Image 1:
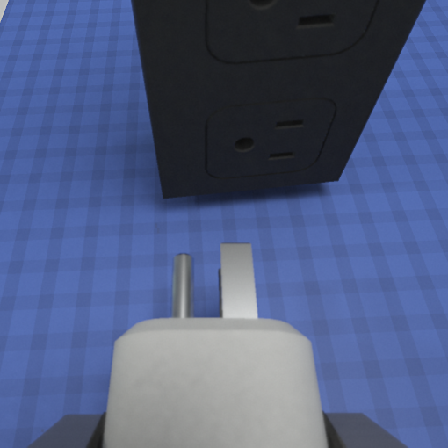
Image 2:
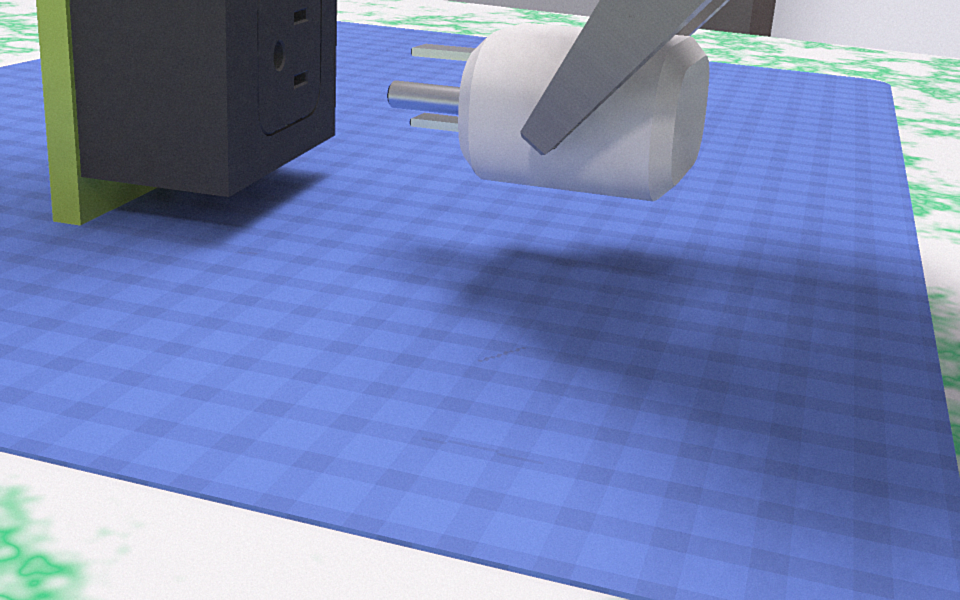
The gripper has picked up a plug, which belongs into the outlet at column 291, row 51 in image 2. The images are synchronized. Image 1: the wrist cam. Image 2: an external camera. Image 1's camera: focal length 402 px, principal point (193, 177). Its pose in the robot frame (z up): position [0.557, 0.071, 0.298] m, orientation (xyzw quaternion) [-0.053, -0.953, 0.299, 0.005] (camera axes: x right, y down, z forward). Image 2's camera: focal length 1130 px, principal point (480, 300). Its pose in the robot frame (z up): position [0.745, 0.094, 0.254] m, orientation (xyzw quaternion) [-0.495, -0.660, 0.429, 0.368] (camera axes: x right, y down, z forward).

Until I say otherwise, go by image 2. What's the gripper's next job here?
Swing the plug's back end 6 deg farther from the camera, pivoting on its tip. Move the plug 5 mm up in the image and 18 mm farther from the camera. Then guide it straight in.
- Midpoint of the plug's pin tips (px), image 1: (210, 257)
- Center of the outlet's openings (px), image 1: (266, 142)
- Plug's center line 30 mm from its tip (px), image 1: (213, 413)
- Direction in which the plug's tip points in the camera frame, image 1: [0.01, -0.81, 0.59]
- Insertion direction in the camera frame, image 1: [-0.10, -0.82, 0.57]
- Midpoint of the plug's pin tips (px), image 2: (405, 88)
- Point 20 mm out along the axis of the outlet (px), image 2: (387, 61)
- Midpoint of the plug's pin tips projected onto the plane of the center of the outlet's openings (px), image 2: (251, 71)
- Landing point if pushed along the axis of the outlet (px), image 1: (195, 152)

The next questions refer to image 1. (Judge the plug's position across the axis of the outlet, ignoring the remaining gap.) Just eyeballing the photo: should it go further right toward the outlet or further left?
It should go further right.
